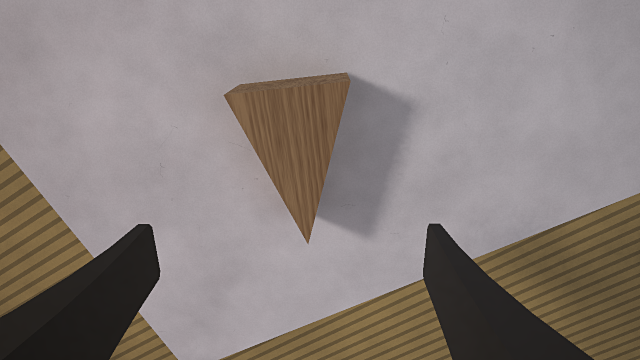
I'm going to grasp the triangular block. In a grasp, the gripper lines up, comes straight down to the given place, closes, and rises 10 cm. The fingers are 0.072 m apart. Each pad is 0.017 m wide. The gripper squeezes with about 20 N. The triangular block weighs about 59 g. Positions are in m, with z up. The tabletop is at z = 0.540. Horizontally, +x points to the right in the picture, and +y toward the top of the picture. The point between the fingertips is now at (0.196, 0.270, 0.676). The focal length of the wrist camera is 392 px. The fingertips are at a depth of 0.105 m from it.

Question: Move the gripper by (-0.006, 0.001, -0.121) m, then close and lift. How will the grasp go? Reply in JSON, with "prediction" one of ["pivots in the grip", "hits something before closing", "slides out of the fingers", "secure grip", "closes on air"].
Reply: {"prediction": "secure grip"}

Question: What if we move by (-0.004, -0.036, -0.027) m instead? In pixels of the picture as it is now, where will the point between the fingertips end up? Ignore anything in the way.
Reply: (287, 297)

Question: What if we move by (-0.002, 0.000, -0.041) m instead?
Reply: (293, 189)

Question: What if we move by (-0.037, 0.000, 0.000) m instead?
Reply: (152, 248)
